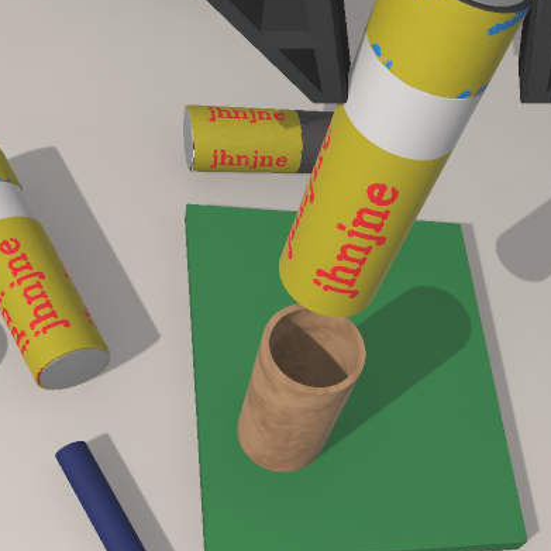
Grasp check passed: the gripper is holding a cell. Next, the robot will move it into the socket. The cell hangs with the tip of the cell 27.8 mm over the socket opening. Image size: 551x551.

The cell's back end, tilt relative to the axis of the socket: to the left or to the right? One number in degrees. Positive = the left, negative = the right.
-3
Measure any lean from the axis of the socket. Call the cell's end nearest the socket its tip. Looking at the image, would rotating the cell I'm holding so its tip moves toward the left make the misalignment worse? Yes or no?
Yes
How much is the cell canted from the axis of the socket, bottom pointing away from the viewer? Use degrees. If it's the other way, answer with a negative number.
-5
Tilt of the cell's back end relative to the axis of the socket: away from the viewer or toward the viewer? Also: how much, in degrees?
away, 5 degrees
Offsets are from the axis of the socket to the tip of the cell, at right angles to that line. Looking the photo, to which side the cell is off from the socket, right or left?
Left
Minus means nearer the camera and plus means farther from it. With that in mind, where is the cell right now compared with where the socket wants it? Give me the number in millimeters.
-2.4 mm
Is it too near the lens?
Yes
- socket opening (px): (314,347)
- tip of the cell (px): (327,277)
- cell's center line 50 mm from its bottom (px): (427,56)
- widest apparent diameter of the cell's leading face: 101 px
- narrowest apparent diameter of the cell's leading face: 74 px
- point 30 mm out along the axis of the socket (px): (346,265)
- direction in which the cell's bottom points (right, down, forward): [-0.37, 0.48, 0.80]
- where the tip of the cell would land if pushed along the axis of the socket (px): (300,352)
